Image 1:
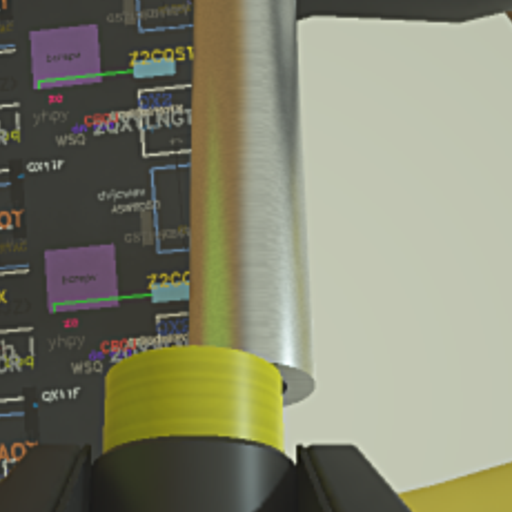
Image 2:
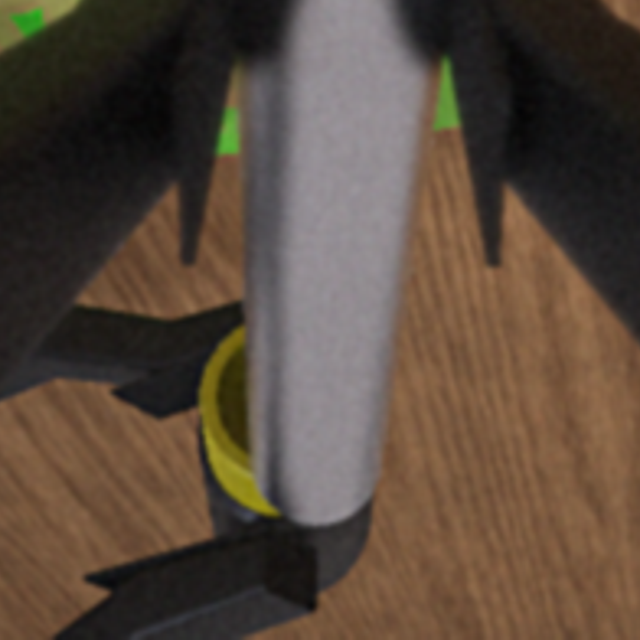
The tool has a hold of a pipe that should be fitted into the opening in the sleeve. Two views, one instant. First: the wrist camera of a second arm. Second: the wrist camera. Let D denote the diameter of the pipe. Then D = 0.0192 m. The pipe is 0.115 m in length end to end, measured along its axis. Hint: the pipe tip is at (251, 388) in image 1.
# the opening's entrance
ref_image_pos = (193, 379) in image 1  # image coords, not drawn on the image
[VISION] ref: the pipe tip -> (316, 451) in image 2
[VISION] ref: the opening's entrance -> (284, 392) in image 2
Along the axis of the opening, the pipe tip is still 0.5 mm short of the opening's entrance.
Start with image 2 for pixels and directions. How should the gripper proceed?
Shift the pipe 4.2 mm left and 8.9 mm farther from the camera. Then push it straight in.
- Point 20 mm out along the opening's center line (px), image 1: (193, 257)
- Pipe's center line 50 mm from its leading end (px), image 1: (246, 123)
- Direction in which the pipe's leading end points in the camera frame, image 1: [-0.01, 0.93, -0.37]
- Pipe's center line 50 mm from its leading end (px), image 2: (326, 270)
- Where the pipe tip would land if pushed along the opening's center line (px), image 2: (316, 452)
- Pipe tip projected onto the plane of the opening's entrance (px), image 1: (251, 391)
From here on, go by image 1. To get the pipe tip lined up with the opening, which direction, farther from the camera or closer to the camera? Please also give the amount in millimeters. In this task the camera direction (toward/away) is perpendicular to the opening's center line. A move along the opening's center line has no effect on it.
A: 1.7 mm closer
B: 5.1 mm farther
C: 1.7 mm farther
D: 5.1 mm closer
D
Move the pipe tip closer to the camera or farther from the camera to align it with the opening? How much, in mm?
Closer, 5.1 mm
